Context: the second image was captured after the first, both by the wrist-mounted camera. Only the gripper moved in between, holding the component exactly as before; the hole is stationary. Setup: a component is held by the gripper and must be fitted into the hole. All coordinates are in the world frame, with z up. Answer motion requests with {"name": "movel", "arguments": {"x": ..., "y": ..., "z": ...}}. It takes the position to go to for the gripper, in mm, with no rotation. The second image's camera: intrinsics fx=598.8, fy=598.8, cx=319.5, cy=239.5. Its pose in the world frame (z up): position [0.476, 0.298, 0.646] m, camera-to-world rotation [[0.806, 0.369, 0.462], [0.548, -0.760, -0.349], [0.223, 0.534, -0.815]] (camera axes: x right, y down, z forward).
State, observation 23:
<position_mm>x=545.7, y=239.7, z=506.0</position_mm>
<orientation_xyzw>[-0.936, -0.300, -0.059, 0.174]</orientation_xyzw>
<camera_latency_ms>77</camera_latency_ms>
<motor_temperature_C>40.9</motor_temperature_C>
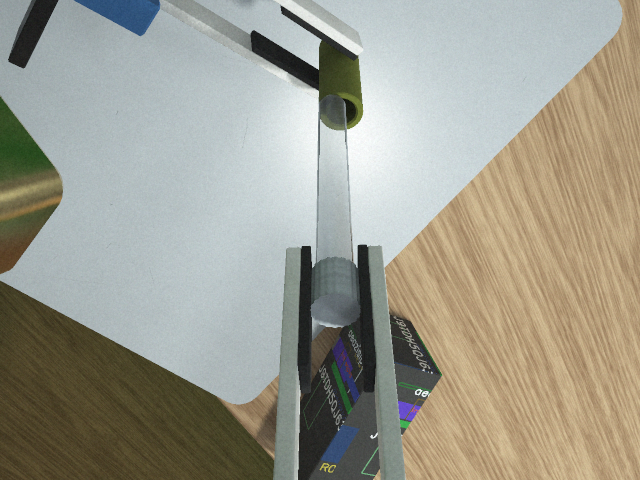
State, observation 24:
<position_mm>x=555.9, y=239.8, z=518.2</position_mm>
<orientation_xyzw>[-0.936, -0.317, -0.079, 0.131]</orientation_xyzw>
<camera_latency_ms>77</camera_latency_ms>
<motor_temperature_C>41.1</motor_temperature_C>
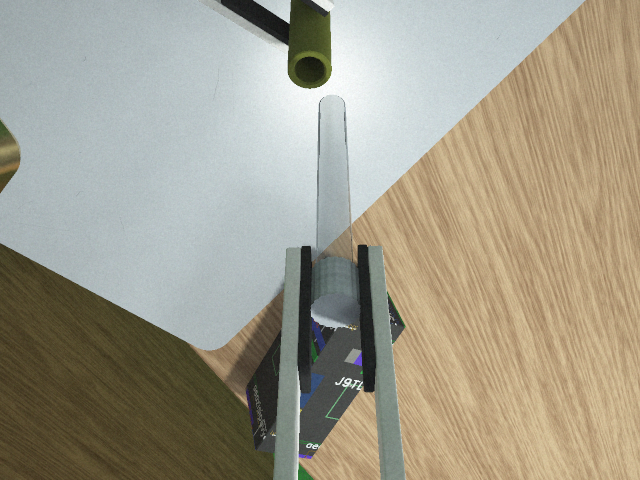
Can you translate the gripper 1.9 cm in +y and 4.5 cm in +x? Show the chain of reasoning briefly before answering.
Now at x=555.9, y=239.8, z=518.2
Move by x=45.0, y=19.0, z=0.0
x: 555.9 + 45.0 = 600.9
y: 239.8 + 19.0 = 258.8
z: 518.2 + 0.0 = 518.2
Final answer: {"name": "movel", "arguments": {"x": 600.9, "y": 258.8, "z": 518.2}}

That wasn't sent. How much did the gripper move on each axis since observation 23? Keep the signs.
x=10.2, y=0.1, z=12.2

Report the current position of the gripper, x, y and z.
x=555.9, y=239.8, z=518.2
